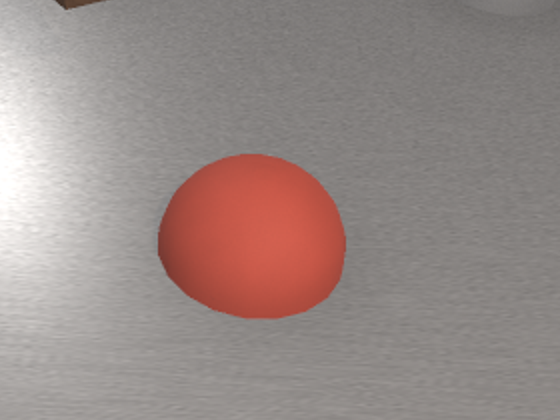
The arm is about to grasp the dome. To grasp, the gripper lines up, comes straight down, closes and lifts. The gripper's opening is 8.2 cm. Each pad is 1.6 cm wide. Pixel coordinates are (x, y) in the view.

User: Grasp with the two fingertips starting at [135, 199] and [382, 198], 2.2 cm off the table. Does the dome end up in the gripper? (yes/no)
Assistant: no
